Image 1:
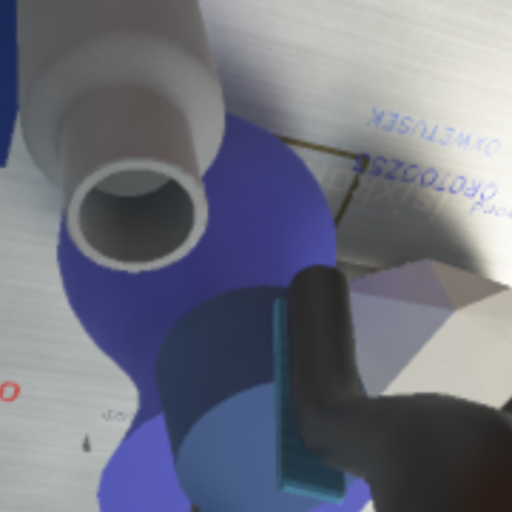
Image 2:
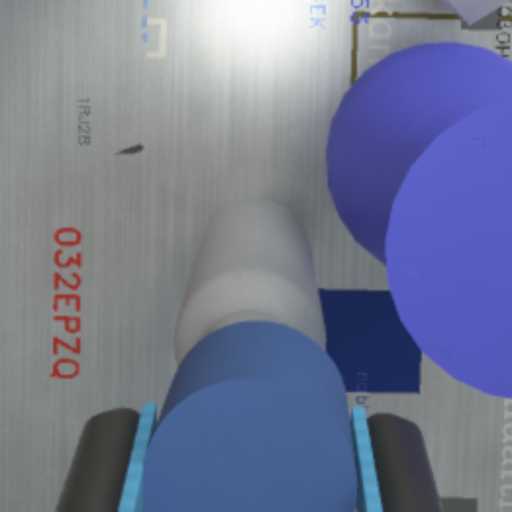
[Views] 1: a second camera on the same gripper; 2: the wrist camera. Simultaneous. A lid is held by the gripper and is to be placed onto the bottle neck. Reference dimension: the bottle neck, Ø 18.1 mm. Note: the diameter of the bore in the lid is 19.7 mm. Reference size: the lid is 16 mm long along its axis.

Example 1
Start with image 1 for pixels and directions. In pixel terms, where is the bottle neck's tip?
(137, 218)
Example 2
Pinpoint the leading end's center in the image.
(249, 359)
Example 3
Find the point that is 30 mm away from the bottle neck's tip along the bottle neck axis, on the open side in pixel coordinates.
(160, 388)
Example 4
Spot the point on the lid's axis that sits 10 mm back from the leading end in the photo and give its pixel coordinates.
(268, 418)
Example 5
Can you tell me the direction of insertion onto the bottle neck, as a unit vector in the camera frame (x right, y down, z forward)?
[-0.17, -0.74, 0.65]
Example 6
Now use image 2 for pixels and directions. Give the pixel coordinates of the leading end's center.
(257, 408)
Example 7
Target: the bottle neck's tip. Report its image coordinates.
(246, 407)
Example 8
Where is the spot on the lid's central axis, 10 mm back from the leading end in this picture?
(252, 454)
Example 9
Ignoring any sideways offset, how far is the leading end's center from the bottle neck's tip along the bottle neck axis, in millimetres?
21.4 mm
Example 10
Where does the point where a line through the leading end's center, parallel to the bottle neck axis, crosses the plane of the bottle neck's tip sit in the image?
(259, 331)
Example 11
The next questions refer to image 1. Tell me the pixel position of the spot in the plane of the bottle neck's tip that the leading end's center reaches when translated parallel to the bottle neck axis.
(225, 245)
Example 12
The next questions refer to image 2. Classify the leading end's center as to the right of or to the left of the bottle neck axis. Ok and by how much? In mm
1.5 mm right
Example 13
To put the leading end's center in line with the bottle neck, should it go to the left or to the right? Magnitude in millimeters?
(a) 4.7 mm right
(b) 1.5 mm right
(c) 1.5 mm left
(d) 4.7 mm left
c
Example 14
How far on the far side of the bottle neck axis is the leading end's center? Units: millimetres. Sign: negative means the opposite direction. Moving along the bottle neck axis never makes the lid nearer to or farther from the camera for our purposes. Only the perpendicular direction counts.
-12.4
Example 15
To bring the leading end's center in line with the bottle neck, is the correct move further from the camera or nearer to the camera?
further
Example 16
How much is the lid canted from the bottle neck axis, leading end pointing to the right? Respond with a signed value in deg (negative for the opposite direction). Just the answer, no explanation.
3
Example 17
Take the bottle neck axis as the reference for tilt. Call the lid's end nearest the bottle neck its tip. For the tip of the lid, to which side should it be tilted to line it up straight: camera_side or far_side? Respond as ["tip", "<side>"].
["tip", "camera_side"]
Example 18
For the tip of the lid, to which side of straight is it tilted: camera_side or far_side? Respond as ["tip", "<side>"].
["tip", "far_side"]
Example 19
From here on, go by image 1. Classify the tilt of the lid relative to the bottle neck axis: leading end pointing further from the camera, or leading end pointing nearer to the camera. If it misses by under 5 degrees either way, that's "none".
none
